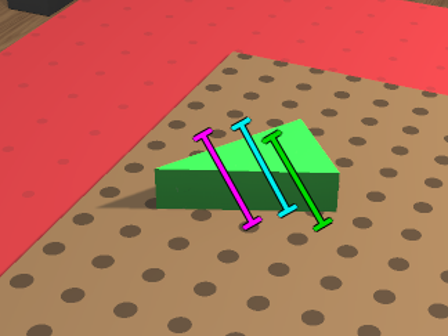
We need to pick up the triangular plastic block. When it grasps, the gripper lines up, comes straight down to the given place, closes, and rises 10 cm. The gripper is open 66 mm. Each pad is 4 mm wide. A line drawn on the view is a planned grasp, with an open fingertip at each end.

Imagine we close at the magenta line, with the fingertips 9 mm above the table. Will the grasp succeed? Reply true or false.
true
